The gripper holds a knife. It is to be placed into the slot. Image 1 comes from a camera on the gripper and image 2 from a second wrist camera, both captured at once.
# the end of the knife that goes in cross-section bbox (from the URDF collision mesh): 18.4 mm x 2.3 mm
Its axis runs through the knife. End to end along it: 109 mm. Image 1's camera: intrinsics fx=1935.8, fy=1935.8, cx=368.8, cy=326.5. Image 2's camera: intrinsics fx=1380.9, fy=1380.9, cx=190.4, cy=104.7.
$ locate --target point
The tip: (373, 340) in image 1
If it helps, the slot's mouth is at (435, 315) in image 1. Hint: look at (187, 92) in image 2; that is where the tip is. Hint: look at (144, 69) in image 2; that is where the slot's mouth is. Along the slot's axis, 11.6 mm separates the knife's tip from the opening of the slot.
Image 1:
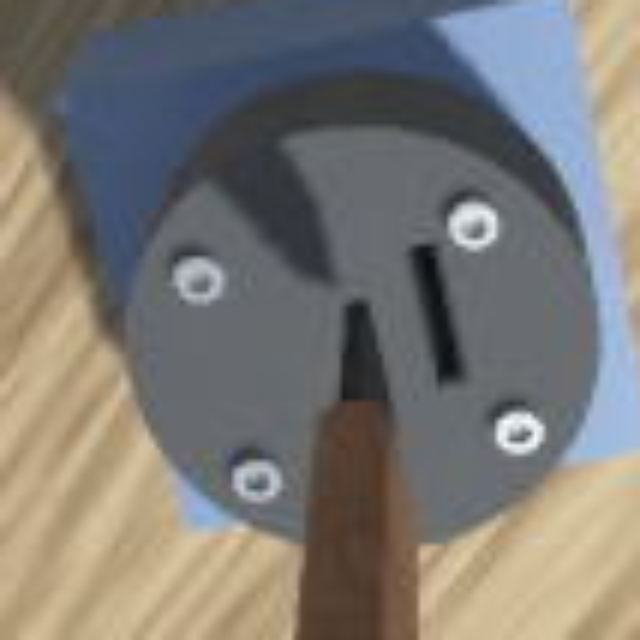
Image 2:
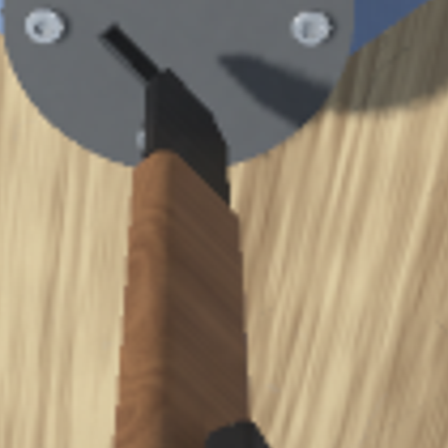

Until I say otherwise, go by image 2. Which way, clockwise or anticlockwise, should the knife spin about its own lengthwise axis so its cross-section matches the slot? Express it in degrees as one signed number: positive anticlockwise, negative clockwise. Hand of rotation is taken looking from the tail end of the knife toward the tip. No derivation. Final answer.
0
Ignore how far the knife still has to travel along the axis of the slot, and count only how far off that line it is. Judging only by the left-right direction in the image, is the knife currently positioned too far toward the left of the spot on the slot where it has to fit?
No
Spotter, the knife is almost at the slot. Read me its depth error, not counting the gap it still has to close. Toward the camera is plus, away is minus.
+2.1 mm
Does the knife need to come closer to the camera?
No.
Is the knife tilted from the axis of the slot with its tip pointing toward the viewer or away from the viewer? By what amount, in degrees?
0°
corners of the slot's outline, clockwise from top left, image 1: (406, 250), (432, 245), (462, 377), (438, 382)
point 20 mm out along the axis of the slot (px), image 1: (436, 386)
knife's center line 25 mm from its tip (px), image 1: (369, 439)
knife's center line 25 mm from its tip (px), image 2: (187, 169)
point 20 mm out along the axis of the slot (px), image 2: (141, 125)
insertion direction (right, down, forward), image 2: [0.00, -0.49, 0.87]
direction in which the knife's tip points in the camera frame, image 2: [0.00, -0.49, 0.87]
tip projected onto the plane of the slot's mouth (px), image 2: (188, 60)
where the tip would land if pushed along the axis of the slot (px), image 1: (375, 300)
